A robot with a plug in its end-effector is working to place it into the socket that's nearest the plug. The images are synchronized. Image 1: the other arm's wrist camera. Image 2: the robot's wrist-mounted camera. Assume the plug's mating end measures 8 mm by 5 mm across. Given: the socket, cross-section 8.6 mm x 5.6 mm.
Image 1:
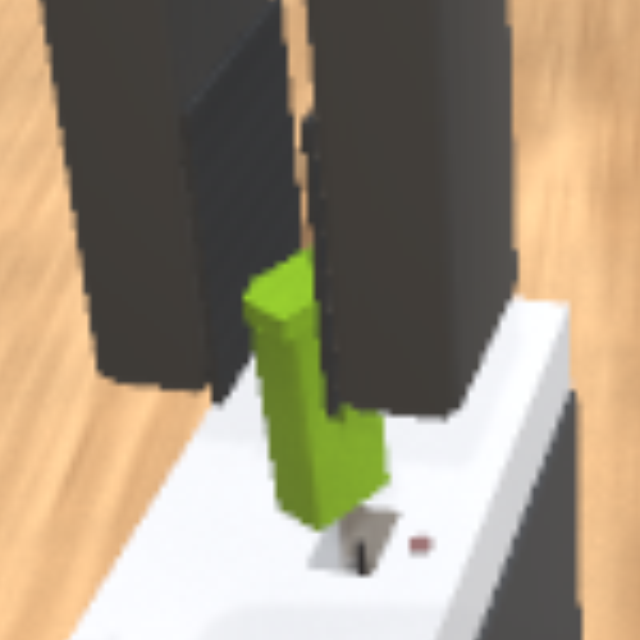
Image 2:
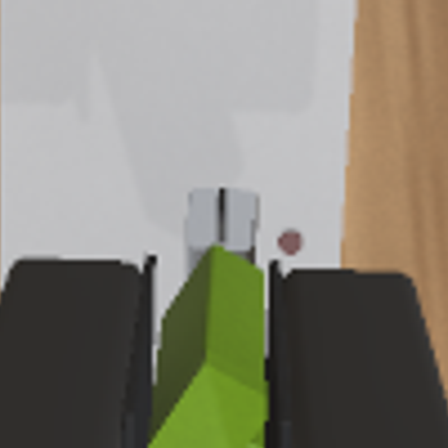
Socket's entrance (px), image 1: (353, 539)
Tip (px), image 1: (334, 497)
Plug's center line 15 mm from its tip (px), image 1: (314, 344)
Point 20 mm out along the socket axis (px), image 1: (335, 334)
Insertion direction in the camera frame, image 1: [-0.01, 0.83, 0.55]
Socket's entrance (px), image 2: (221, 238)
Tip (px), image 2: (213, 295)
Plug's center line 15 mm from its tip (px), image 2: (206, 392)
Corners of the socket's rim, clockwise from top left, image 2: (188, 187), (258, 189), (253, 289), (184, 287)
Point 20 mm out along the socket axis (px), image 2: (218, 345)
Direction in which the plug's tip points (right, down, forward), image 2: [0.02, -0.32, 0.95]
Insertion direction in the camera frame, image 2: [0.01, -0.27, 0.96]
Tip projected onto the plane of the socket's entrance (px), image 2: (214, 265)
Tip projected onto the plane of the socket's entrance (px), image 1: (339, 556)
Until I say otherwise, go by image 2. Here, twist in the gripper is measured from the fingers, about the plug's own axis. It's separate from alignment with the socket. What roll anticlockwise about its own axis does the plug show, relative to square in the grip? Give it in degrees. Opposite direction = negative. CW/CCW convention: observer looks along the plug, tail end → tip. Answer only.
-29
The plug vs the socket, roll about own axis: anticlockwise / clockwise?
Clockwise
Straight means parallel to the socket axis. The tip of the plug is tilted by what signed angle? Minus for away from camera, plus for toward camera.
+3°
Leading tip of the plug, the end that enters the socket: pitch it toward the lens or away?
Away
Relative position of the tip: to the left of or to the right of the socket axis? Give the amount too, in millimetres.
0.5 mm left
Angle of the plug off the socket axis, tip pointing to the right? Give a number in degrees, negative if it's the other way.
+1
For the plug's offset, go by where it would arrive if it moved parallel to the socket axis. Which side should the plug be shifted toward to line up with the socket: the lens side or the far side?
the lens side
